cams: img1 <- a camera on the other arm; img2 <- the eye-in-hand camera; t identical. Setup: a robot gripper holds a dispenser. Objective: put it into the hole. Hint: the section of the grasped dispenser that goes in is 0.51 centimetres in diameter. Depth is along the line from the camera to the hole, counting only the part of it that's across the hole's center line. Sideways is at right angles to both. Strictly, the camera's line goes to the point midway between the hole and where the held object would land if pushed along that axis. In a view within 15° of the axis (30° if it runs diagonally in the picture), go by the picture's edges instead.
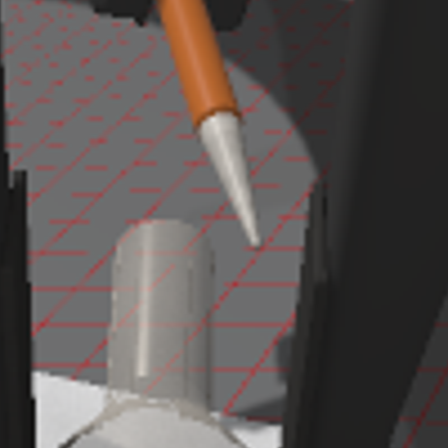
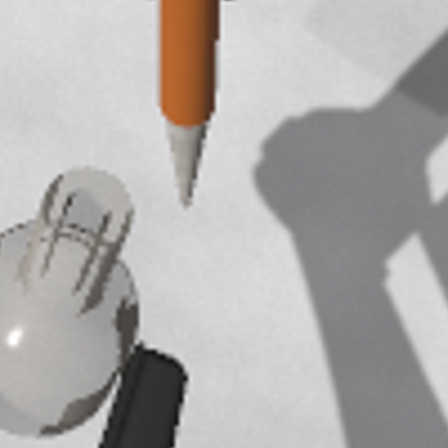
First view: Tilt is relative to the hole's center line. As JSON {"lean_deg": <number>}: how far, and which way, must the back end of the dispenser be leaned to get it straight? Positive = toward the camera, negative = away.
{"lean_deg": 2.8}
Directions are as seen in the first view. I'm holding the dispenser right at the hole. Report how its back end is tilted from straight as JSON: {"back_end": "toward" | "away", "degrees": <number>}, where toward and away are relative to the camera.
{"back_end": "away", "degrees": 2.8}
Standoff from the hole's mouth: 4.5 mm
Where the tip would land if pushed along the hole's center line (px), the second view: [178, 218]
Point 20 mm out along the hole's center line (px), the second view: [115, 139]
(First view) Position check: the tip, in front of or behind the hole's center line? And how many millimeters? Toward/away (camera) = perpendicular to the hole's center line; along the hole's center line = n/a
Behind, 3.3 mm
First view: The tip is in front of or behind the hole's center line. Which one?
Behind
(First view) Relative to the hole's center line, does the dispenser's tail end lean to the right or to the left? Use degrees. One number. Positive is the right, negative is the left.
-11.8
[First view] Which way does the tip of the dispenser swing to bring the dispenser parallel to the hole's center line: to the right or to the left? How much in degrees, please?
Left, 11.8°
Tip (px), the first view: [257, 246]
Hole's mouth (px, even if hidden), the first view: [164, 254]
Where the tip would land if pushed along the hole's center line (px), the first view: [257, 276]
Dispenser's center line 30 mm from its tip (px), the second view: [188, 59]
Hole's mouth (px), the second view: [88, 210]
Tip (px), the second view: [185, 204]
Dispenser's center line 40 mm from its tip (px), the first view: [190, 35]
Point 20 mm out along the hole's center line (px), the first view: [170, 130]
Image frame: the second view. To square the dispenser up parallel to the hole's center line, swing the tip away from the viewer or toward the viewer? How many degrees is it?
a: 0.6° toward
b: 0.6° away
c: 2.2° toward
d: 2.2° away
d
